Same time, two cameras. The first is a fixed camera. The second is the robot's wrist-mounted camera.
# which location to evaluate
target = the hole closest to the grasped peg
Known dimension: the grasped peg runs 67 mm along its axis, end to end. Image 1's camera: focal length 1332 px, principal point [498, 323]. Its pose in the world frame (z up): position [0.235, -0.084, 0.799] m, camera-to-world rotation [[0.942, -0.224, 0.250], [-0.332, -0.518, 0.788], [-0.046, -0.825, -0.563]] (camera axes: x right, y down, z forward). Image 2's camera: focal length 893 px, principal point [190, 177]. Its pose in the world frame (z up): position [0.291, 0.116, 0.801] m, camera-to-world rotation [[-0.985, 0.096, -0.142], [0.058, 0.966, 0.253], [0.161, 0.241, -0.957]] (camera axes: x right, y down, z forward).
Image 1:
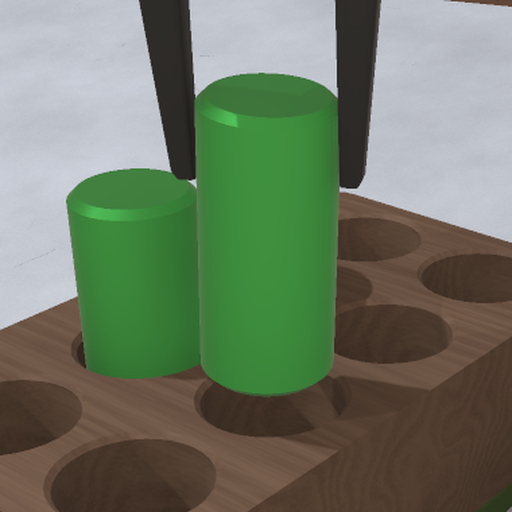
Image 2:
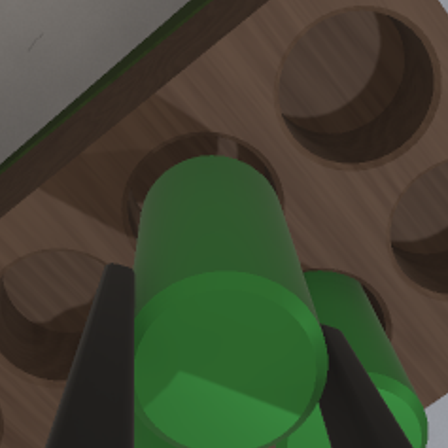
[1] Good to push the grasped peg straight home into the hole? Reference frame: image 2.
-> Not yet. Tilt the grasped peg's rear end 3 degrees away from the camera, pivoting on its tip. Then guide it straight in.
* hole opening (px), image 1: [273, 395]
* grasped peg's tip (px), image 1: [267, 365]
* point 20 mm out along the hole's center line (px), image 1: [269, 321]
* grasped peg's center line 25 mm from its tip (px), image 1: [268, 271]
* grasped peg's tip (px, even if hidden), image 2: [211, 221]
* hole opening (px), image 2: [203, 210]
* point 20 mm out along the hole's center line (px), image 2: [209, 245]
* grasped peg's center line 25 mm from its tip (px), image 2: [215, 264]
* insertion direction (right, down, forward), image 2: [-0.05, -0.33, 0.94]
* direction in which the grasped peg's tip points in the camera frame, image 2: [-0.01, -0.29, 0.96]
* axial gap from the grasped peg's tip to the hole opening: 9 mm
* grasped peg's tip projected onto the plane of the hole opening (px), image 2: [208, 206]
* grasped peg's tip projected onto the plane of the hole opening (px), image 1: [269, 397]
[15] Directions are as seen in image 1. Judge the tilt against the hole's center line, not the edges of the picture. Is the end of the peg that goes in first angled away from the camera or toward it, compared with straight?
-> away
